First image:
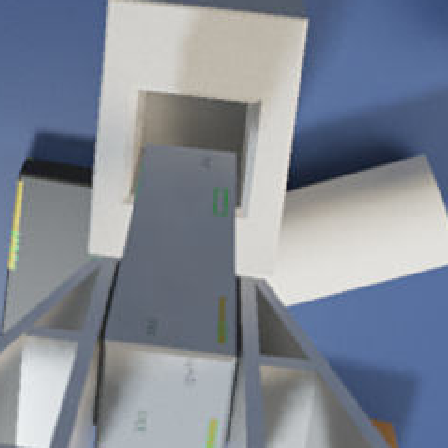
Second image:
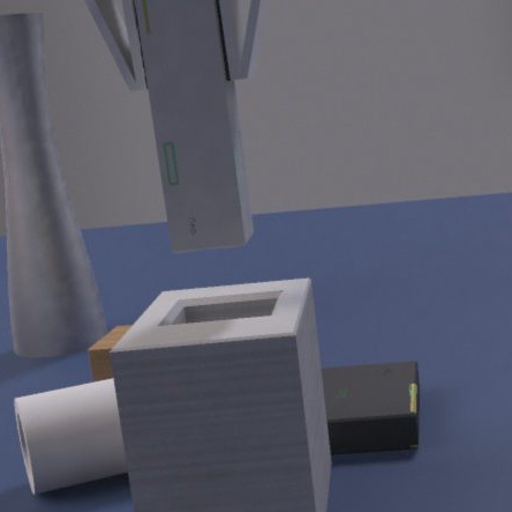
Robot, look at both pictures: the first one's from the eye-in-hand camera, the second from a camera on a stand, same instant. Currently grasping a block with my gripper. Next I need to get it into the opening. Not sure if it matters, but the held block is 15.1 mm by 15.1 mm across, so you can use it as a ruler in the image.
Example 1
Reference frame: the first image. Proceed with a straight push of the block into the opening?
Yes. It's lined up and straight, so slide it straight in.
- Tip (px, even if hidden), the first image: [187, 188]
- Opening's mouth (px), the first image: [189, 152]
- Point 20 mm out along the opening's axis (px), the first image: [183, 204]
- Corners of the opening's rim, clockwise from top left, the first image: [137, 92], [254, 105], [240, 211], [128, 198]
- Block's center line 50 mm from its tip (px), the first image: [166, 380]
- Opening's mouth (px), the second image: [223, 307]
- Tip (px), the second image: [214, 243]
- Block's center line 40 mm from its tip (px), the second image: [187, 47]
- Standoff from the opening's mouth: 14 mm
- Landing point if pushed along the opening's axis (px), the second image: [222, 307]
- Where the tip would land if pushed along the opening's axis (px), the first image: [191, 153]
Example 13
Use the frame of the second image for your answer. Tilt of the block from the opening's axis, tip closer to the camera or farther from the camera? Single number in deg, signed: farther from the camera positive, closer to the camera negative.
0
